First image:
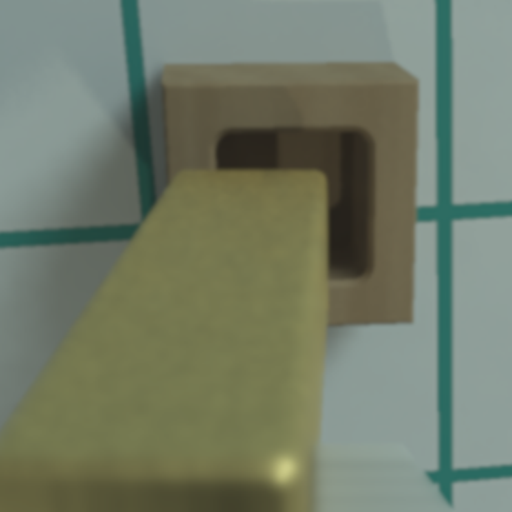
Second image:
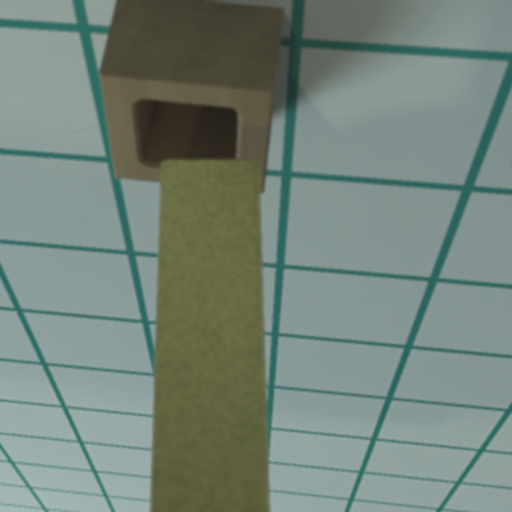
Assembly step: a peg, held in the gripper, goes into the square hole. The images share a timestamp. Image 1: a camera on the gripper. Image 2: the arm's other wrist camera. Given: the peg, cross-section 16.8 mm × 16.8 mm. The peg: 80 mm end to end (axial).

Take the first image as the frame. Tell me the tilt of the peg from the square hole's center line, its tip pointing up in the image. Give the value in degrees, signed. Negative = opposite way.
-0.4
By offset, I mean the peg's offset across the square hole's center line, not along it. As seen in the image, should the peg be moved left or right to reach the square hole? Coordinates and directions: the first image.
Right
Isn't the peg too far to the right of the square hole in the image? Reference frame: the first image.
No
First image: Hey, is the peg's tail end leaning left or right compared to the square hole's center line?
left
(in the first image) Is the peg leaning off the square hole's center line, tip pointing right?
yes
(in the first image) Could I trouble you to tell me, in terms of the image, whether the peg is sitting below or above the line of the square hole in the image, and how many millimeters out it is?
Below, 1.3 mm
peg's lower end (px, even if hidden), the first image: (252, 243)
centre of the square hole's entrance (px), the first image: (293, 209)
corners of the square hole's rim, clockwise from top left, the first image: (214, 133), (370, 131), (368, 280), (220, 285)
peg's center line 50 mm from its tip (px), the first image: (204, 405)
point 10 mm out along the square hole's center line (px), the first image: (301, 229)
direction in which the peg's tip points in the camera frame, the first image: [0.00, -0.36, 0.93]
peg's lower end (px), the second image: (210, 185)
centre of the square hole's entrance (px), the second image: (187, 138)
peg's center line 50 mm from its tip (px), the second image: (210, 455)
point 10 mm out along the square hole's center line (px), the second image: (179, 182)
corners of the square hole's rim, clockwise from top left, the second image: (134, 100), (238, 110), (235, 174), (141, 164)
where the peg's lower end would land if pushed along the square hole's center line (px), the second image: (217, 137)
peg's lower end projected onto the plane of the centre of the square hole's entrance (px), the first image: (248, 221)
